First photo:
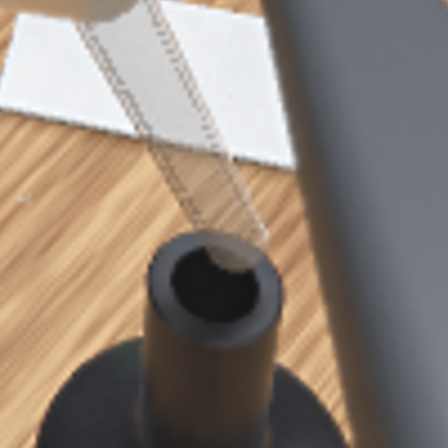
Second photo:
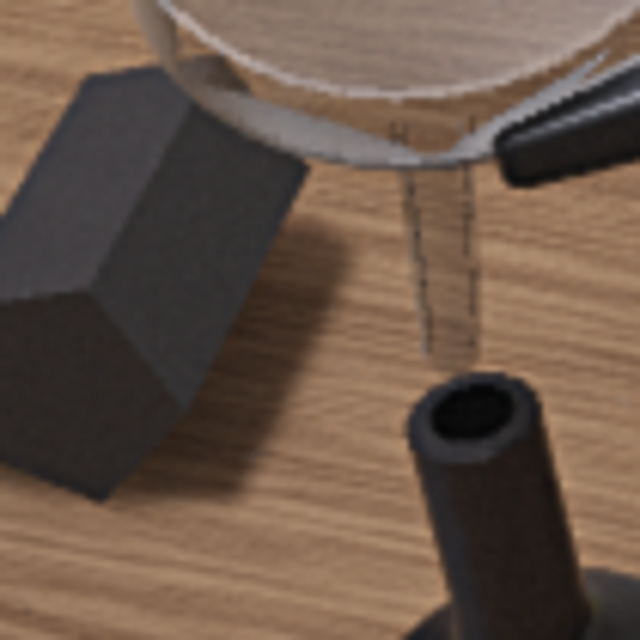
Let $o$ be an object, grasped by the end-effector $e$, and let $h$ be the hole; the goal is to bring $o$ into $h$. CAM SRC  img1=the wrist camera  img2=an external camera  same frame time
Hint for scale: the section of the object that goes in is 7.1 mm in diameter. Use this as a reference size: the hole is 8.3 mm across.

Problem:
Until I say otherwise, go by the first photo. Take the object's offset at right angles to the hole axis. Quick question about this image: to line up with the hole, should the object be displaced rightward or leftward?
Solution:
It should be displaced leftward.
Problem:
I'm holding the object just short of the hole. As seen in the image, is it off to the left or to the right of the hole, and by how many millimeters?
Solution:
To the right, 1.7 mm
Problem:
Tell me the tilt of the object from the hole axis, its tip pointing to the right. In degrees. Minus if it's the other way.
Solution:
+21
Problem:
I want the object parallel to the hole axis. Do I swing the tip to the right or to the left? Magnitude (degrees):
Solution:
Left, 21°
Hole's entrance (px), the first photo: (215, 284)
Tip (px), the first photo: (238, 243)
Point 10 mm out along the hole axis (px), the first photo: (221, 218)
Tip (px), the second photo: (452, 348)
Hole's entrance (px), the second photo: (472, 413)
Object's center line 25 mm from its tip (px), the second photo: (439, 197)
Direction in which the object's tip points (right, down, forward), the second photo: [0.06, 0.65, 0.76]
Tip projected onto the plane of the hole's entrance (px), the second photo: (466, 403)
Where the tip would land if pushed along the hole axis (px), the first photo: (233, 285)
